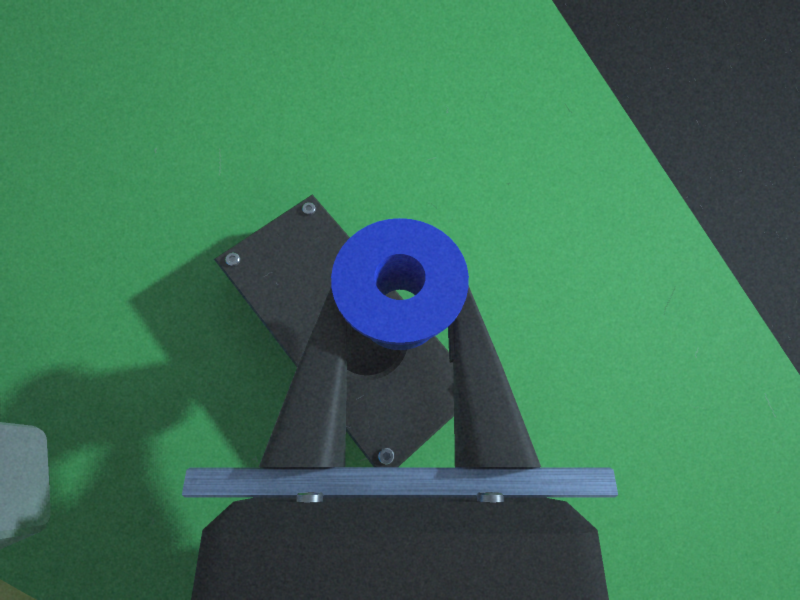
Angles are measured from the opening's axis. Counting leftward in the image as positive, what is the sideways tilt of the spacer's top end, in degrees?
4°
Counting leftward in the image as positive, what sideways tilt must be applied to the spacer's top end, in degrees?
-4°
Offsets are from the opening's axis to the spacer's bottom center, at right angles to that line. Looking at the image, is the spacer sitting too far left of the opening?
No
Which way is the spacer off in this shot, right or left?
It's off to the right.
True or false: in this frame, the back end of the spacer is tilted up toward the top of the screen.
True
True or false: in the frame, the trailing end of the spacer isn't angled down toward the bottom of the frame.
True
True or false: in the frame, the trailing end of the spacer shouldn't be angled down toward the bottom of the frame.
False
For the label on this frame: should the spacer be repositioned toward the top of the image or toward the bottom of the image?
Bottom
